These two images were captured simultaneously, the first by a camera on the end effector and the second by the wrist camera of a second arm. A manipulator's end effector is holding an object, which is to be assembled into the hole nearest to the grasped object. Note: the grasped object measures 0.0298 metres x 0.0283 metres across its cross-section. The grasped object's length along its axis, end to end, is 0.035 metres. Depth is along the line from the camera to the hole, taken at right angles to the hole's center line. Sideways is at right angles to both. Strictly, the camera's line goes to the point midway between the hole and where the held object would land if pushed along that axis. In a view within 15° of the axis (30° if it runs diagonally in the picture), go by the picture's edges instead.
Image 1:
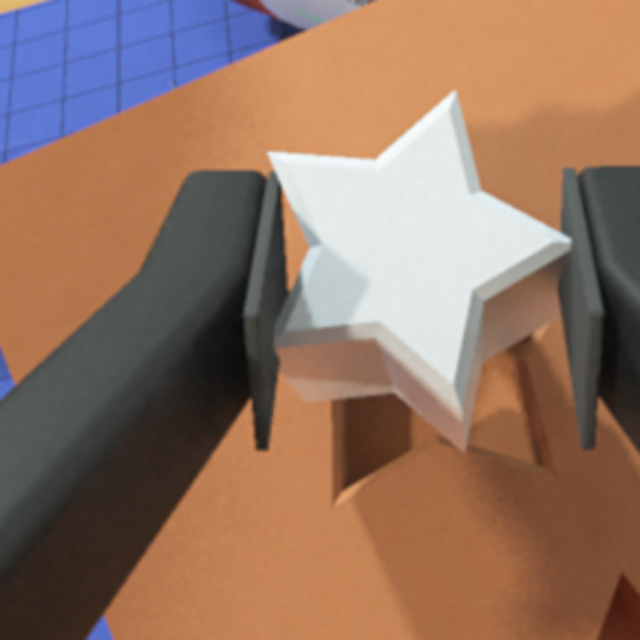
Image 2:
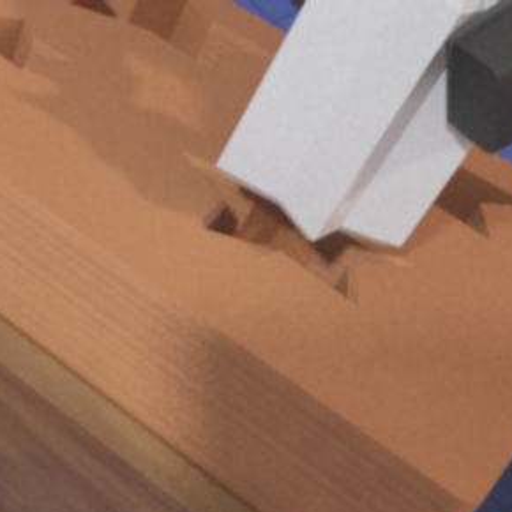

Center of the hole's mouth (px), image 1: x=424, y=340
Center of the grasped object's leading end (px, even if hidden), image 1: x=418, y=320
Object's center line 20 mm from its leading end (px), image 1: x=411, y=281
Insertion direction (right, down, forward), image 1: [0.03, 0.32, 0.95]
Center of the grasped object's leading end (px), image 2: x=303, y=198
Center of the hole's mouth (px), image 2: x=292, y=222
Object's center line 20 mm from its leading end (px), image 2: x=378, y=77
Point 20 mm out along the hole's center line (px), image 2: x=360, y=103
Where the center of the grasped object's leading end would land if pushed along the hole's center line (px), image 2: x=288, y=224
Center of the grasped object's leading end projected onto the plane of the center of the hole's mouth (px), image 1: x=418, y=328
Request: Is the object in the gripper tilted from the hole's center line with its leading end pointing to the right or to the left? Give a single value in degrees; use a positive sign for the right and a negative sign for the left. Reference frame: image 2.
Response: -2
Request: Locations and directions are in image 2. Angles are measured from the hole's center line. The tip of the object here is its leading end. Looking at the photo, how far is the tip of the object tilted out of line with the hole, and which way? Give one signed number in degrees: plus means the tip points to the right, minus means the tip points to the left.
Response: -2°
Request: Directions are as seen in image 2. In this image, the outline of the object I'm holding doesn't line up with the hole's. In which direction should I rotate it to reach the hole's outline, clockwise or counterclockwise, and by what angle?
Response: Counterclockwise, 25°.
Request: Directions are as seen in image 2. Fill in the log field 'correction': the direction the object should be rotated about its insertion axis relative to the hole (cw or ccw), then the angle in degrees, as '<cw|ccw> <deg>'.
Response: ccw 25
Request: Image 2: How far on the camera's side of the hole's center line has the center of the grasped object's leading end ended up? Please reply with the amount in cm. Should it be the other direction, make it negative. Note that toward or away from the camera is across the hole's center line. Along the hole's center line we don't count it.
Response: 0.14
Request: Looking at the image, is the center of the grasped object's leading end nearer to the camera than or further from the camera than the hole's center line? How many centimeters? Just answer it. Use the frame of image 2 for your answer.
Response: Nearer, 0.14 cm
